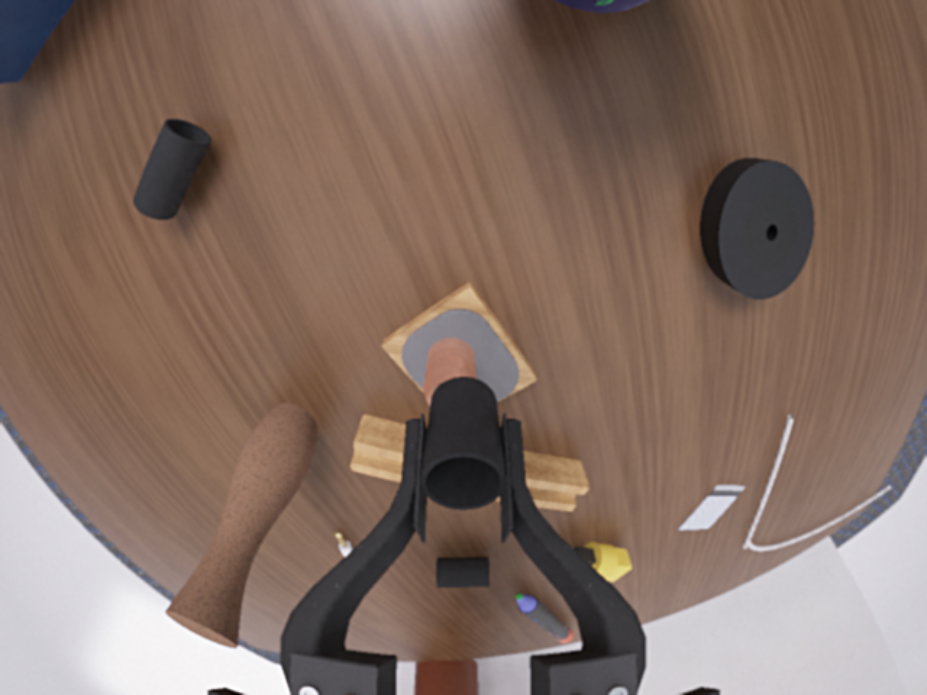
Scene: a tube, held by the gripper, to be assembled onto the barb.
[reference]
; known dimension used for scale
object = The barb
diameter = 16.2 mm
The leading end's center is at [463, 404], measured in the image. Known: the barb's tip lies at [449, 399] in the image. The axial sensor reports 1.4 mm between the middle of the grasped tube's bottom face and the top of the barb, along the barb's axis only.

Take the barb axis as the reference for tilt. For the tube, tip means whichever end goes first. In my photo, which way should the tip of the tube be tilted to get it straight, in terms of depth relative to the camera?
Toward the camera
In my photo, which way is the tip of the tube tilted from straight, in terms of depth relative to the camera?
Away from the camera
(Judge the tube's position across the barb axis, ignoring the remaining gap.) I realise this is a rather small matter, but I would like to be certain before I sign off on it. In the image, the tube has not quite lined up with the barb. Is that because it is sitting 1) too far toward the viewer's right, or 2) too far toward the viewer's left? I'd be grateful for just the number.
1
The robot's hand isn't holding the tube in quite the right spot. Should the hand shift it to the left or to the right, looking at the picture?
It should shift it to the left.
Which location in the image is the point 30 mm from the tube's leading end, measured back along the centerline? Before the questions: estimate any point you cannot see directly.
[463, 481]
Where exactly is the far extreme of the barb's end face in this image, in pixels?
[449, 416]
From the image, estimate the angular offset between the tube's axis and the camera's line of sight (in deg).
35°
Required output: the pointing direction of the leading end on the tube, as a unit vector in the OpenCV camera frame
[0.00, -0.45, 0.89]
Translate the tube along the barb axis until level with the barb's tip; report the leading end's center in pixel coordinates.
[463, 401]
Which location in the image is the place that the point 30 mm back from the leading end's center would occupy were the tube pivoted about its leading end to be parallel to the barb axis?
[463, 484]
